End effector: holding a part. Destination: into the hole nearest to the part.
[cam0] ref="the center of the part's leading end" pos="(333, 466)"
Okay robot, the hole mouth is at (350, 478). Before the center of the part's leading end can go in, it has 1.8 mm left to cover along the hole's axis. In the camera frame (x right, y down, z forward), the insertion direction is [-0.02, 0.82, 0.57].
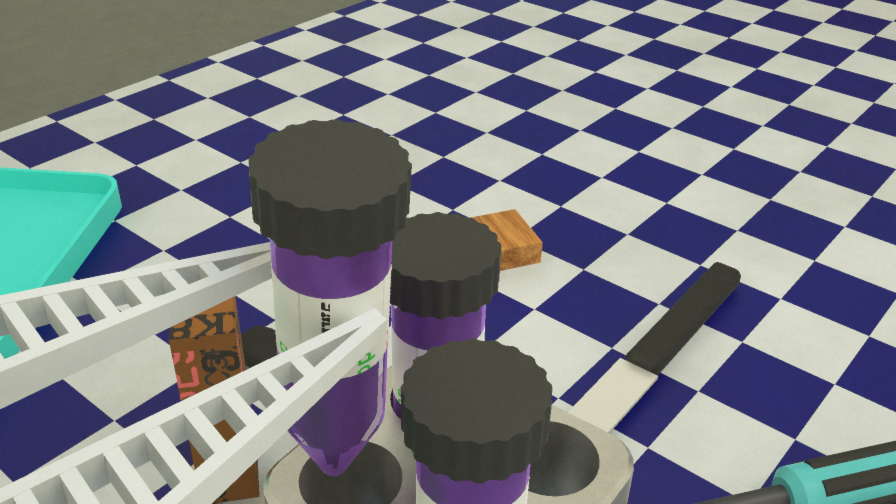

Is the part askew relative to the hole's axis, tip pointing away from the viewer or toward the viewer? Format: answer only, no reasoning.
away
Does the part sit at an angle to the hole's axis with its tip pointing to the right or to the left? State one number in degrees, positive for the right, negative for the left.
-2.4
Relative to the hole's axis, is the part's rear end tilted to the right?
yes
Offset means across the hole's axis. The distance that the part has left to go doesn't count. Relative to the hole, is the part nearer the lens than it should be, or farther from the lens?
Farther
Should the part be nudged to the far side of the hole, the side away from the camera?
No
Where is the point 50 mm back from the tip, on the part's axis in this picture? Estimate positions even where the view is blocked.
(332, 343)
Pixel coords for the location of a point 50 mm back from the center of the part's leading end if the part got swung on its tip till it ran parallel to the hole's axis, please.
(323, 331)
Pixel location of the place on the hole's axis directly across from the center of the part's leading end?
(350, 473)
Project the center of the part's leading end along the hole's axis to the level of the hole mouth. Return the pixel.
(334, 470)
